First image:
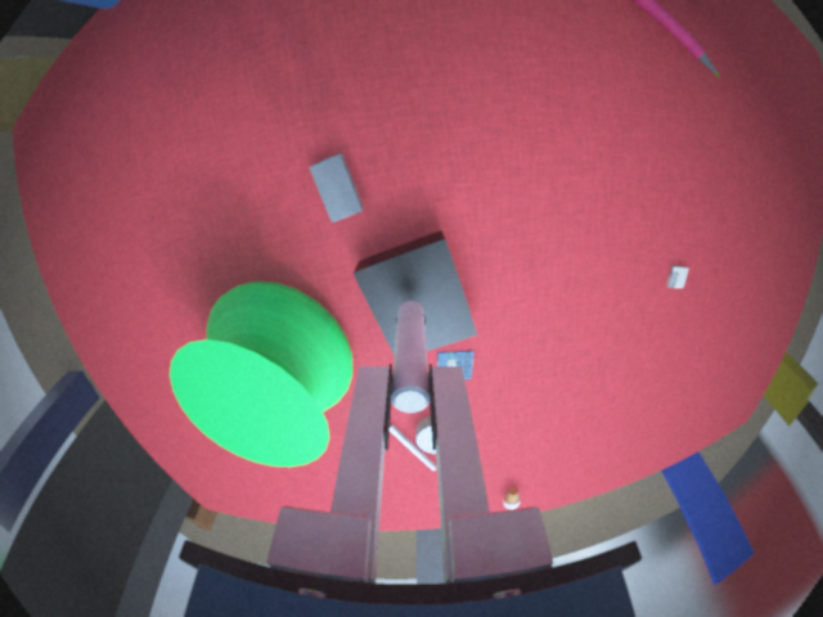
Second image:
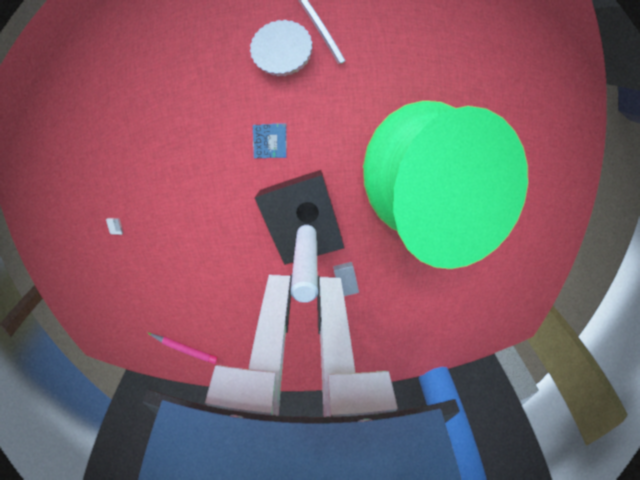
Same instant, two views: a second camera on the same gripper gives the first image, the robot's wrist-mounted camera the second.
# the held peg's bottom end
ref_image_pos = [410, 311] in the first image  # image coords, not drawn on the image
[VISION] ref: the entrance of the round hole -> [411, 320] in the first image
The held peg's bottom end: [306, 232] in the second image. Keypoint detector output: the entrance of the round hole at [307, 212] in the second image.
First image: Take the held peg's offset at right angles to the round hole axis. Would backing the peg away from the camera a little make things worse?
No
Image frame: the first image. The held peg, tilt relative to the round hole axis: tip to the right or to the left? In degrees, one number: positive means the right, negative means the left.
0
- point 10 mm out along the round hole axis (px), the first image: [411, 329]
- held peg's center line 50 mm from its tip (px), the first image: [410, 369]
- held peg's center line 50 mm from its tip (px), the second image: [305, 272]
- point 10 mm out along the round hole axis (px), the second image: [307, 217]
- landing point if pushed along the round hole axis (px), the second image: [307, 227]
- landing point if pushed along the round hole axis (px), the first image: [410, 302]
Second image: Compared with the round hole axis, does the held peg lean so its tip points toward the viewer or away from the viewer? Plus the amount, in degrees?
0 degrees
